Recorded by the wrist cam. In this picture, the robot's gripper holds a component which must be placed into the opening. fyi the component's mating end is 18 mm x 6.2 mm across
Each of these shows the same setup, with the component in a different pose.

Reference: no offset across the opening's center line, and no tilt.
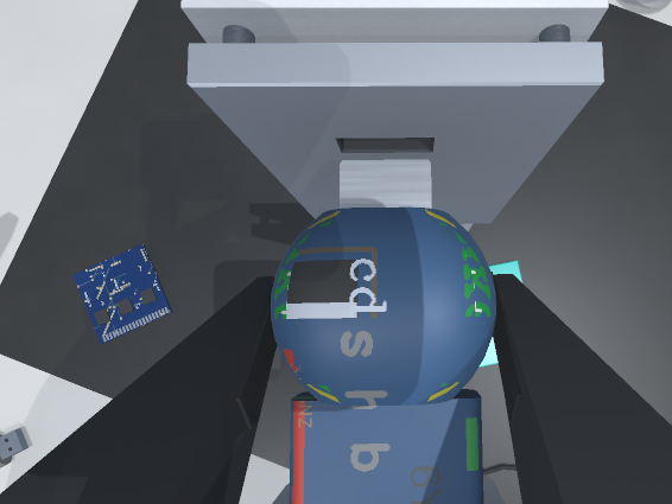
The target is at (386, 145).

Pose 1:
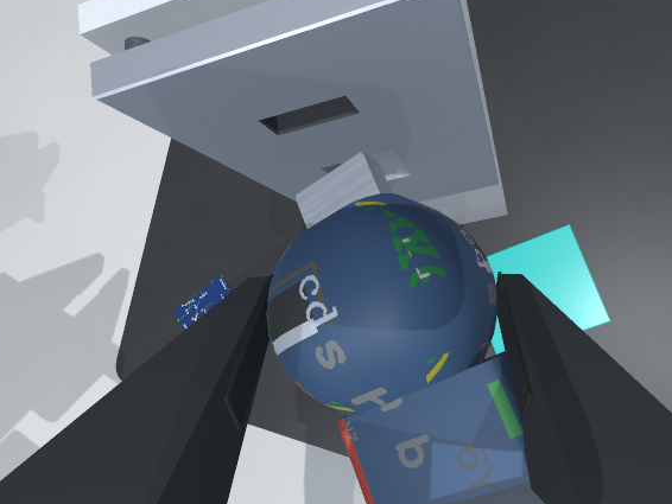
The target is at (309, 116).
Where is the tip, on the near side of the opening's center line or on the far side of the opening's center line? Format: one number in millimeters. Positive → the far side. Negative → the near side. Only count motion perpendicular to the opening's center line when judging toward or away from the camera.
1
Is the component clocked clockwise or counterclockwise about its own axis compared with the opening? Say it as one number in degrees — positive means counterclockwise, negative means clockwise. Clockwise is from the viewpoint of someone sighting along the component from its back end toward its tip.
11
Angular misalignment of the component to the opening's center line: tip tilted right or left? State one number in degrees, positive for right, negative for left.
-13
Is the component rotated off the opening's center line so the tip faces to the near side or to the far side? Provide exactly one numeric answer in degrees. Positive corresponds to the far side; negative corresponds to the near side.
5
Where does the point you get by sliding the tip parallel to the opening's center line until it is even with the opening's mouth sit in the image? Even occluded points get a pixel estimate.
(327, 118)

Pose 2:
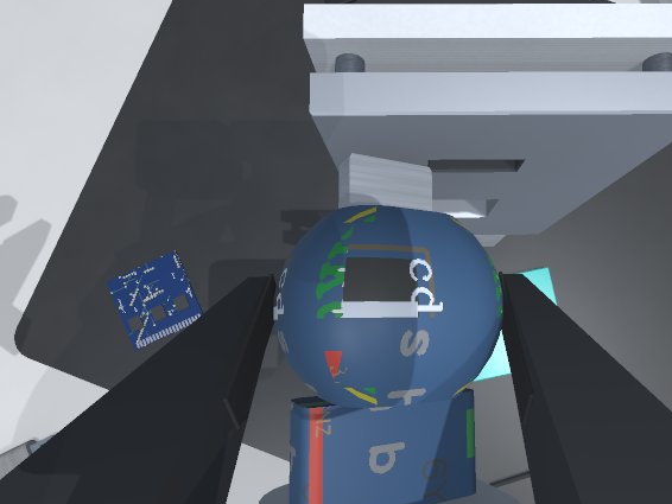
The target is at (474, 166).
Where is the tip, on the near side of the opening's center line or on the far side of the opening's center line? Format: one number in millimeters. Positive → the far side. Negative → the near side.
-2
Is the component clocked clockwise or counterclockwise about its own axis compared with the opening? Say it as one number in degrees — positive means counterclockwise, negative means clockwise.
-28
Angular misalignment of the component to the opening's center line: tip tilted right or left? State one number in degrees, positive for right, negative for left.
0
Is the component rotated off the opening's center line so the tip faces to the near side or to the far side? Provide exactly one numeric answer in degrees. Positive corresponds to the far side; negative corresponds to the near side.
0
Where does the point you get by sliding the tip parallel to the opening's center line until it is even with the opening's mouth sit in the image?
(386, 164)

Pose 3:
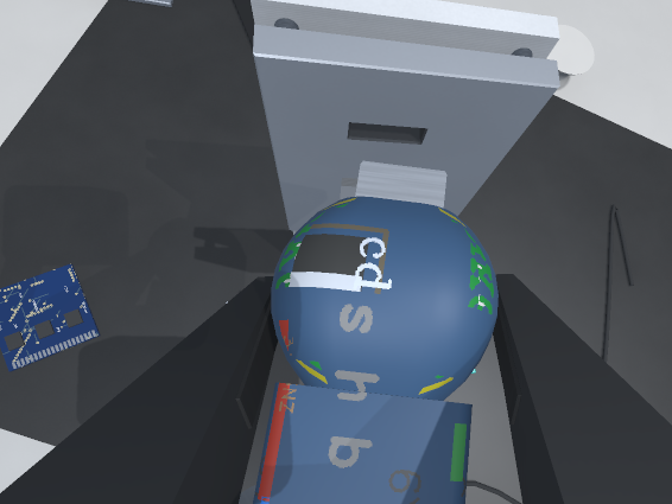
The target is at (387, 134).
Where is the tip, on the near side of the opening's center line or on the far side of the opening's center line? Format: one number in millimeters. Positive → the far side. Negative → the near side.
-14
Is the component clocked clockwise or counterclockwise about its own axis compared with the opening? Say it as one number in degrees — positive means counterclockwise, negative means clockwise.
8
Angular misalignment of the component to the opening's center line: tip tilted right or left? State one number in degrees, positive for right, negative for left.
9
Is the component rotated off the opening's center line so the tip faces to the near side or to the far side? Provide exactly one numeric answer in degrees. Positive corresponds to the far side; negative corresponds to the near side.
2
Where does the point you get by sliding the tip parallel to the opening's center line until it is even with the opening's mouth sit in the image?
(401, 99)
